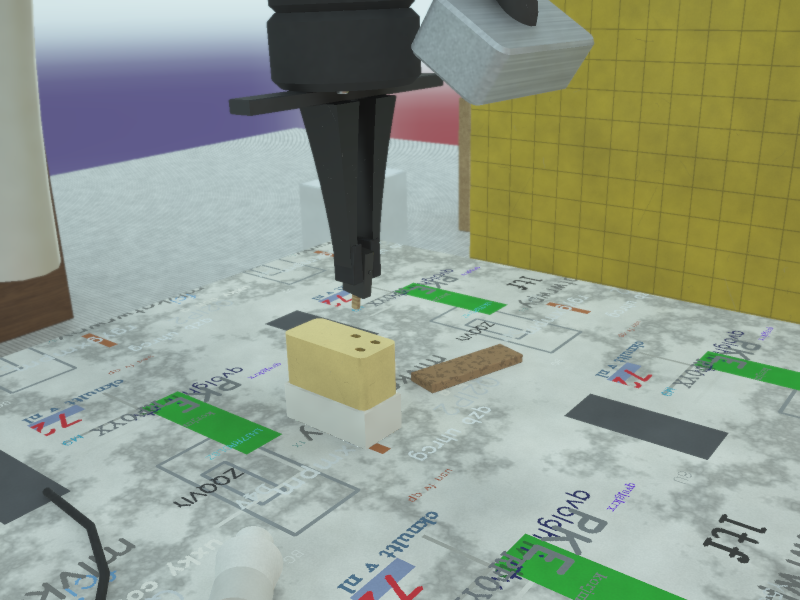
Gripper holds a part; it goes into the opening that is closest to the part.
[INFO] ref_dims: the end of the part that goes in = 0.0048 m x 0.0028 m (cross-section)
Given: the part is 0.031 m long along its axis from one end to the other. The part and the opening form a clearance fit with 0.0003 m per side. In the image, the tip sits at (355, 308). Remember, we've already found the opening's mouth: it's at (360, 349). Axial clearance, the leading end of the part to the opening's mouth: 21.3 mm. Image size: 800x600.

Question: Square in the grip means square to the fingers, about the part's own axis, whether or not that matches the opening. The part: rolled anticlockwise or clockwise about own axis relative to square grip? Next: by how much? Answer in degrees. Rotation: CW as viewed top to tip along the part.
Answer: Unclear from this view: probably between 39° clockwise and 9° anticlockwise. I'd look again from closer, or from another side.
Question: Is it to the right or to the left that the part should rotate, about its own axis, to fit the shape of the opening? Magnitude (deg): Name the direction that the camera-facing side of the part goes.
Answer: Unclear from this view: probably between 35° left and 13° right. I'd look again from closer, or from another side.
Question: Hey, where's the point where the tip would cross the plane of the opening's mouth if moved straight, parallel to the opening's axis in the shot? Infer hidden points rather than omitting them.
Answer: (357, 348)
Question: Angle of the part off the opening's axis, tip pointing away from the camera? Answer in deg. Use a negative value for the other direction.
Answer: 5
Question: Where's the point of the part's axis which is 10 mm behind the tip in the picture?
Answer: (356, 289)
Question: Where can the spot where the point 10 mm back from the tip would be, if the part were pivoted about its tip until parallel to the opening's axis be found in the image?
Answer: (354, 288)
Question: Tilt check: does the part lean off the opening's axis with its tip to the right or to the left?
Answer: Left
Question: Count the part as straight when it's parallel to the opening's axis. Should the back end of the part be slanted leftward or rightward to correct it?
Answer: It should be slanted leftward.
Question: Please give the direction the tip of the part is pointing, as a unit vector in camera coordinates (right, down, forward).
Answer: [-0.07, 0.90, 0.42]
